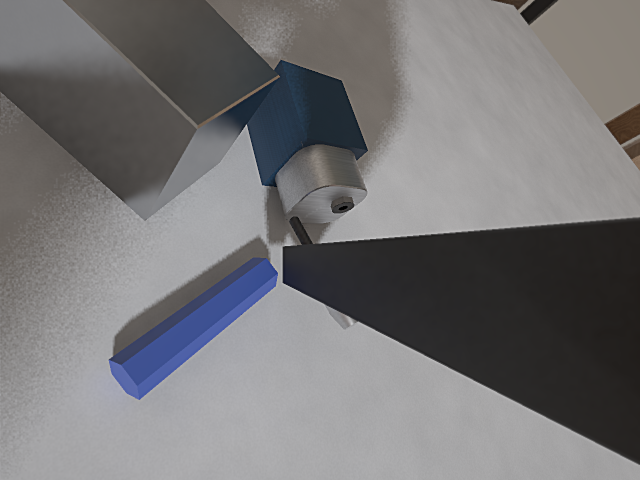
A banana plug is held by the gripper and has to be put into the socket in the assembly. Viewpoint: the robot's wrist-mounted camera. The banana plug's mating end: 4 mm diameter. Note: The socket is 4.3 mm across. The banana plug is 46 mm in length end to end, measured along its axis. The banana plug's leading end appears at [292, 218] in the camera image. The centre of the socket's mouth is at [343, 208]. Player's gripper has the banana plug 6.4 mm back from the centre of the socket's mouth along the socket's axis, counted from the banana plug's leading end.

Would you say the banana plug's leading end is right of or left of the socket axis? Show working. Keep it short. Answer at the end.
Tip at [292, 218], socket at [343, 208]
Gap along the axis ≈ 6.4 mm
Pushed straight in, it lands at [289, 204]
Its miss has a component of 50.6 px left
Scale that way ≈ 2.42 px/mm
Offset = 50.6 / 2.42 = 20.9 mm
Final answer: left

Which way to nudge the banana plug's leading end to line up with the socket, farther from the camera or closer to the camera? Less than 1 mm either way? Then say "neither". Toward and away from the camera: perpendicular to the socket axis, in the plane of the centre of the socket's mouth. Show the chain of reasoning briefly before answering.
Tip at [292, 218], socket at [343, 208]
Gap along the axis ≈ 6.4 mm
Pushed straight in, it lands at [289, 204]
Its miss has a component of 19.5 px closer to the camera
Scale that way ≈ 1.0 px/mm
Offset = 19.5 / 1.0 = 19.5 mm
Final answer: farther

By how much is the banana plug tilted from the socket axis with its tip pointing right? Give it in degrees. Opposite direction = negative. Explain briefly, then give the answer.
Tip at [292, 218]
30 mm back along its center line: [330, 285]
If it were straight, that would be at [313, 292]
The difference has a component of 18.5 px right
At about 2.77 px/mm, that's 18.5 / 2.77 = 6.7 mm
Its rear end leans asin(6.7 / 30) = 13° that way, so its tip points left
Final answer: -13
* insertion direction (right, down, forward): [-0.26, -0.90, 0.36]
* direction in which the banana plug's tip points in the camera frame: [-0.47, -0.82, 0.33]
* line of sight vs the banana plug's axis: 68 deg
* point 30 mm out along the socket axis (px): [364, 272]
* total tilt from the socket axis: 13 deg
